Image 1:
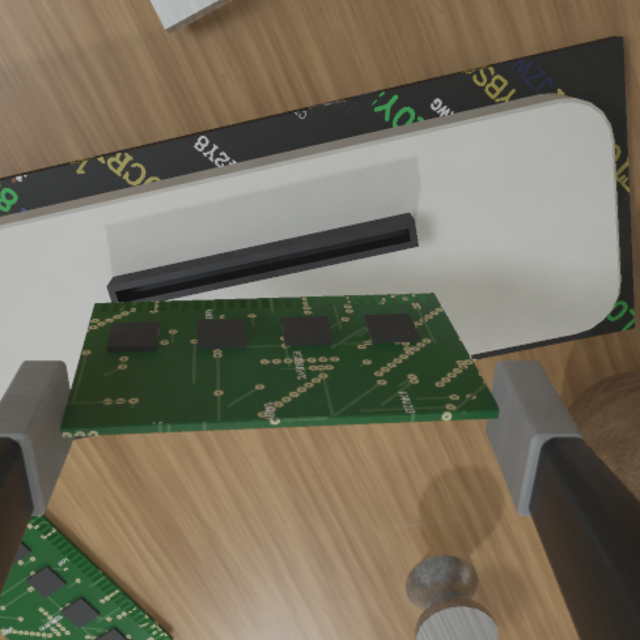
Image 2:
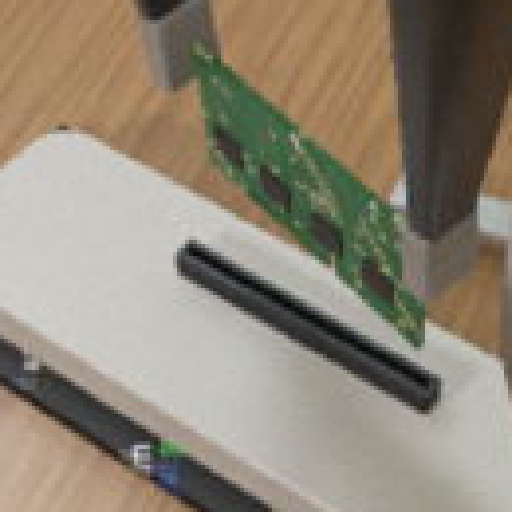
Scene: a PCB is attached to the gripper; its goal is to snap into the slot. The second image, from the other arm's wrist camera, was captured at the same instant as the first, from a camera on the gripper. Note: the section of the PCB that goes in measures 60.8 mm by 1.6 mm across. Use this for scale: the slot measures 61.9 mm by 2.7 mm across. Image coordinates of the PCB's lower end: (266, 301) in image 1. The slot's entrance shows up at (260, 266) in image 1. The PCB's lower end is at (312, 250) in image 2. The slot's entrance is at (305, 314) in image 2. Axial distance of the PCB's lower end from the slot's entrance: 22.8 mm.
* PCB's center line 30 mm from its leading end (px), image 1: (279, 390)
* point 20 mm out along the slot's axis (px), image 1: (258, 297)
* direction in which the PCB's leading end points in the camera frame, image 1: [-0.08, -0.52, 0.85]
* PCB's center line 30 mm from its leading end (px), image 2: (308, 165)
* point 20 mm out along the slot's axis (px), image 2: (306, 254)
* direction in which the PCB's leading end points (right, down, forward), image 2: [0.07, 0.52, 0.85]
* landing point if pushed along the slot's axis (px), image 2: (311, 318)
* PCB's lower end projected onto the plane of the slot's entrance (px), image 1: (268, 265)

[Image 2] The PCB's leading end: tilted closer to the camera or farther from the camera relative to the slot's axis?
farther

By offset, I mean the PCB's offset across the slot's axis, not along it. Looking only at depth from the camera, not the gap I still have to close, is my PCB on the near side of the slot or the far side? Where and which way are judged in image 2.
It's on the near side.

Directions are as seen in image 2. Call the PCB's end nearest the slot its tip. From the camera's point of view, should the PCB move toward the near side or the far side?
Toward the far side.

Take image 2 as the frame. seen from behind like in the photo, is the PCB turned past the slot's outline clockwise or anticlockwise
clockwise

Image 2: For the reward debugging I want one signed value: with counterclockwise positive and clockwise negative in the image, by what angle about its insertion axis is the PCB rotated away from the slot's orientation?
-12°

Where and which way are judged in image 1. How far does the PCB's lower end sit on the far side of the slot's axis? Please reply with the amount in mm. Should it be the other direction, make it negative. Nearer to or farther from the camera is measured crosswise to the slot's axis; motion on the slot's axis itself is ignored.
-0.4

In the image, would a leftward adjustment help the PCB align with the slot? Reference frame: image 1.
Yes

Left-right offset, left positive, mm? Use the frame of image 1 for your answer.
-1.6 mm
